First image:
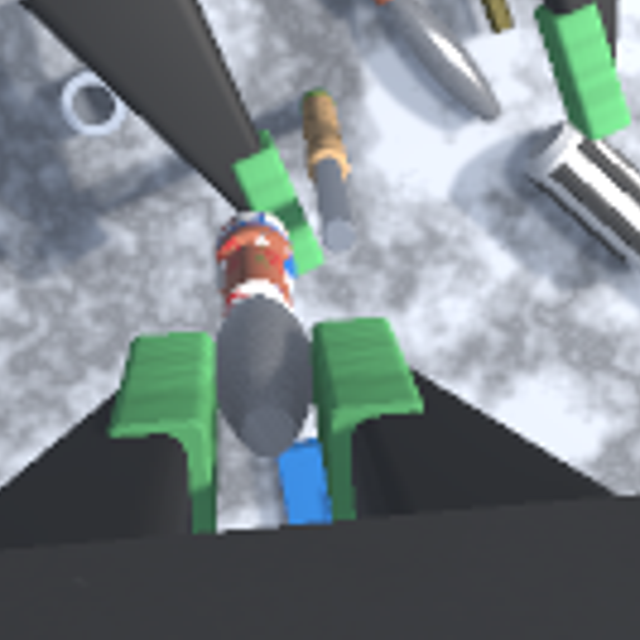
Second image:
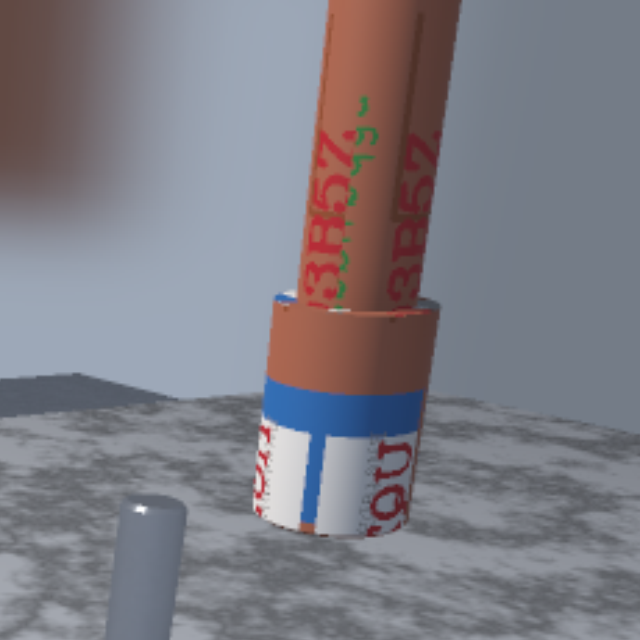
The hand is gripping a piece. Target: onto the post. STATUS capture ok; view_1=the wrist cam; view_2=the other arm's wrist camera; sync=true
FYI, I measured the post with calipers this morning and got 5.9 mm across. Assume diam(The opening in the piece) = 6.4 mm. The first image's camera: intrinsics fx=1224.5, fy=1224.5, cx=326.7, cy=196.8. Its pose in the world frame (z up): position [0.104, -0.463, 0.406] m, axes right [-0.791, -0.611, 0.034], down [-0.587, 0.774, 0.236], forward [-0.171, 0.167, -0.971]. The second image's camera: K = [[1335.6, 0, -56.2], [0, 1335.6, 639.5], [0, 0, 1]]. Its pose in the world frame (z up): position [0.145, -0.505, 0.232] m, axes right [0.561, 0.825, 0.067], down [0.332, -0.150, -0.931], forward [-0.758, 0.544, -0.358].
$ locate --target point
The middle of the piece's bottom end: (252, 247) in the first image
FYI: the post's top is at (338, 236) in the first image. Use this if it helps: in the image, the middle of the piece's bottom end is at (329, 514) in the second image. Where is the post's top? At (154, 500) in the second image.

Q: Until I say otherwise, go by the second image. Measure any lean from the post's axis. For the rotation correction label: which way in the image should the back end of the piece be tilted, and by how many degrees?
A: Right, 2.8°
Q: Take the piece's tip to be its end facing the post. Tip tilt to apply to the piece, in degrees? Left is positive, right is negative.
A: +2.8°
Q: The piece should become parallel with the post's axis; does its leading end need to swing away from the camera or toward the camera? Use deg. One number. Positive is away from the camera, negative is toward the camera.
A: -3.4
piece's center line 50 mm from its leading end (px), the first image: (259, 328)
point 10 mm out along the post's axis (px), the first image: (341, 253)
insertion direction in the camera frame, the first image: [-0.03, -0.24, 0.97]
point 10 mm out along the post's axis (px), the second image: (169, 387)
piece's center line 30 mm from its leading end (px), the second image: (376, 142)
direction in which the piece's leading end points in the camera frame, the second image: [0.00, 0.92, 0.40]
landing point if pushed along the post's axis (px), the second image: (327, 521)
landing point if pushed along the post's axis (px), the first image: (252, 246)
